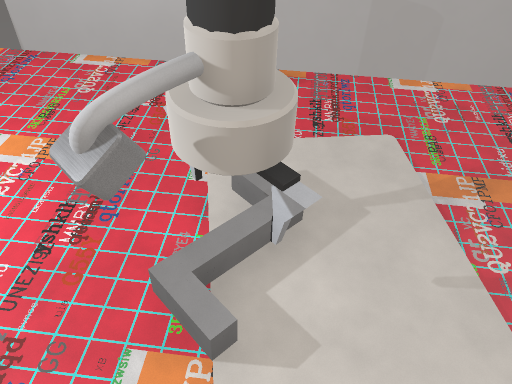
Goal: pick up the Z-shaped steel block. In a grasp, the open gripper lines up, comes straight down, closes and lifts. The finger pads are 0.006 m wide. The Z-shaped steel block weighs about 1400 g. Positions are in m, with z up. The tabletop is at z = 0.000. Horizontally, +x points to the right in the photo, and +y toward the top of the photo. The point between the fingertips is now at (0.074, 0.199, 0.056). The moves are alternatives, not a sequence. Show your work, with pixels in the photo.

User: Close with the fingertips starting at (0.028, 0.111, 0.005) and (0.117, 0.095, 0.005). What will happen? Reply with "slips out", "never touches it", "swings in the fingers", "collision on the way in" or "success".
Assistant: Open fingertips: (166, 340) and (289, 364)
Their height above the table: 0.005 m
Way in: clear.
The fingers overlap it by 0.024 m from their tips.
They meet a corner or a slope.
That's too steep for friction to hold.
Answer: slips out

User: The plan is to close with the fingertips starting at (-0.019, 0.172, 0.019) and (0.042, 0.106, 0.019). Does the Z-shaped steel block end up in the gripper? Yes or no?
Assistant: Open fingertips: (117, 261) and (183, 337)
Their height above the table: 0.019 m
Way in: clear.
Between the pads: nothing. They close 0.007 m to the side of it.
Answer: No
